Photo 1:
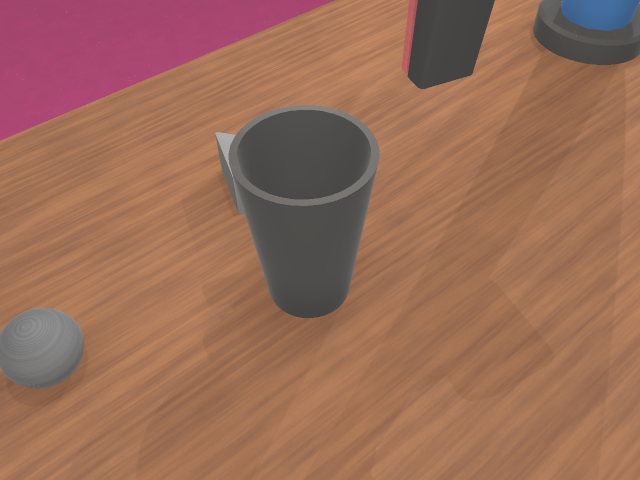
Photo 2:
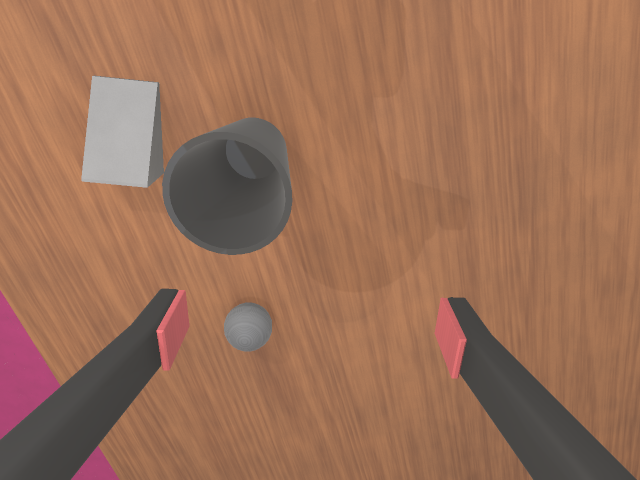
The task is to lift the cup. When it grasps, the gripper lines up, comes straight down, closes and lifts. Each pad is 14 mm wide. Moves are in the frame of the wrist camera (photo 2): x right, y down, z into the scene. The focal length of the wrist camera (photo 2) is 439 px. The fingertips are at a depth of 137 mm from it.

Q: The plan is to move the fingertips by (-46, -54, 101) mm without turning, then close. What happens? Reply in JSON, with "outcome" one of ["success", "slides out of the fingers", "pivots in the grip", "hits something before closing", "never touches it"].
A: {"outcome": "success"}

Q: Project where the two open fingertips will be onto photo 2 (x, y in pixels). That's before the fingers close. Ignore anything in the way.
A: (159, 178) and (302, 183)

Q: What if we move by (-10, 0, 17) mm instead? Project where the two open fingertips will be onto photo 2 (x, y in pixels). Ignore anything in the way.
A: (174, 300) and (396, 306)
